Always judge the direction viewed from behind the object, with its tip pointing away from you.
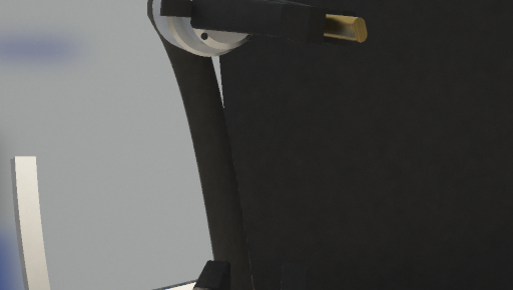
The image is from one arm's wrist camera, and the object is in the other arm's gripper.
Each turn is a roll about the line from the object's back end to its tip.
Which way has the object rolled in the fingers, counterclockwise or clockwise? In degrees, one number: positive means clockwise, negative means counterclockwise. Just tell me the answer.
23
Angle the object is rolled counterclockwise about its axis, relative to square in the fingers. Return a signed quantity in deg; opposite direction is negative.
-23
